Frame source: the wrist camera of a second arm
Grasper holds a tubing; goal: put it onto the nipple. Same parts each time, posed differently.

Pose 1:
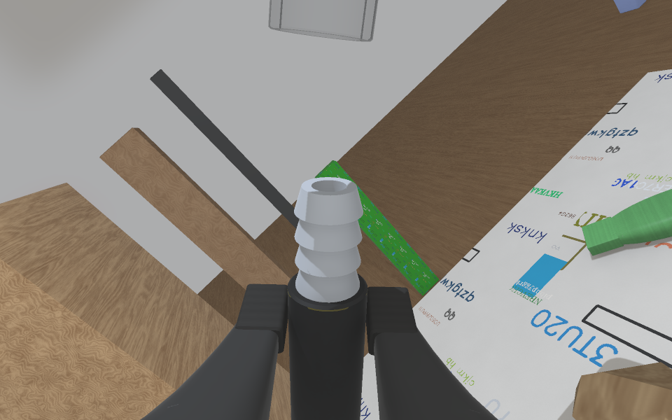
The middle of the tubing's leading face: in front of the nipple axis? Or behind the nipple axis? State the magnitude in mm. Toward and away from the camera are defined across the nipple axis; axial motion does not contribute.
1 mm behind

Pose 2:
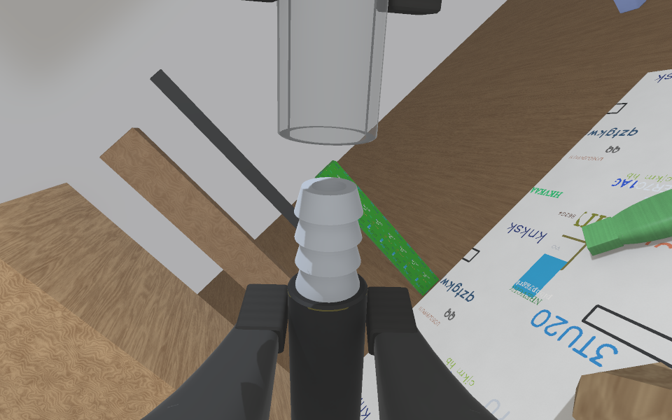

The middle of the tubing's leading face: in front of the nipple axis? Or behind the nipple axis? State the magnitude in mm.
2 mm in front

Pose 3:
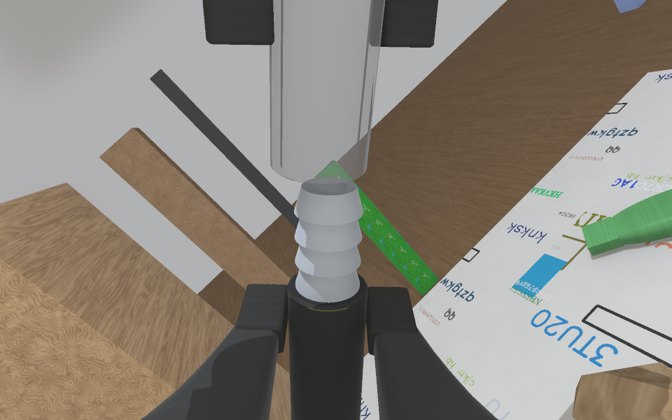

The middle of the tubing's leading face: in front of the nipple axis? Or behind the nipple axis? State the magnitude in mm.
1 mm in front

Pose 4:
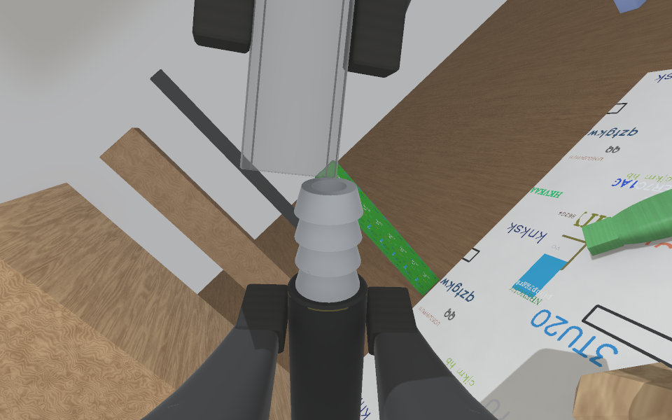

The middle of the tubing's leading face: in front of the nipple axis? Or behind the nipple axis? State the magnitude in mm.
2 mm in front
